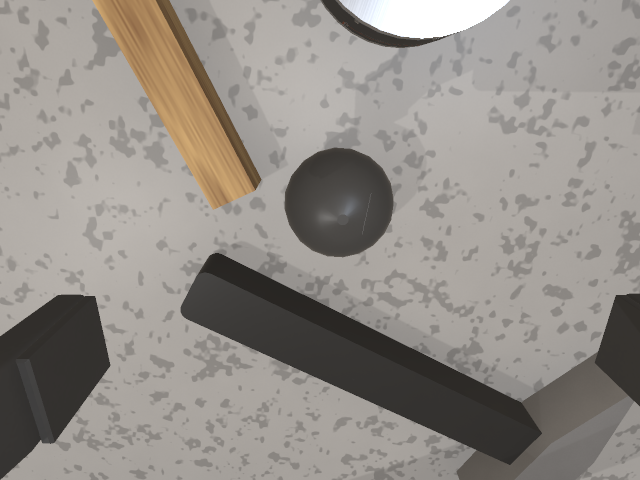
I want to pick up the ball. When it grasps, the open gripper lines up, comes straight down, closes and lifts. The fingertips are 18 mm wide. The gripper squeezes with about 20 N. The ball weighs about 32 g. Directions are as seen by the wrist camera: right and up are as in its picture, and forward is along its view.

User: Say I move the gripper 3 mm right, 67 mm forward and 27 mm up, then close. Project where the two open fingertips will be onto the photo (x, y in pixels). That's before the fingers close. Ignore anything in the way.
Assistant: (206, 219) and (486, 220)

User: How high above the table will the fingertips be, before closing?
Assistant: 43 mm

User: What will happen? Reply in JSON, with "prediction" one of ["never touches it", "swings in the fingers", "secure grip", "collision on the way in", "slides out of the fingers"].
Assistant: {"prediction": "slides out of the fingers"}

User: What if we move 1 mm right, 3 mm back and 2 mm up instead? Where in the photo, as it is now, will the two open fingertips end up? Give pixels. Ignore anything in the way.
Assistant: (98, 325) and (616, 323)

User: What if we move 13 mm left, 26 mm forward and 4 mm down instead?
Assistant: (109, 324) and (494, 322)

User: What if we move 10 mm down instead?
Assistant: (102, 380) and (601, 376)
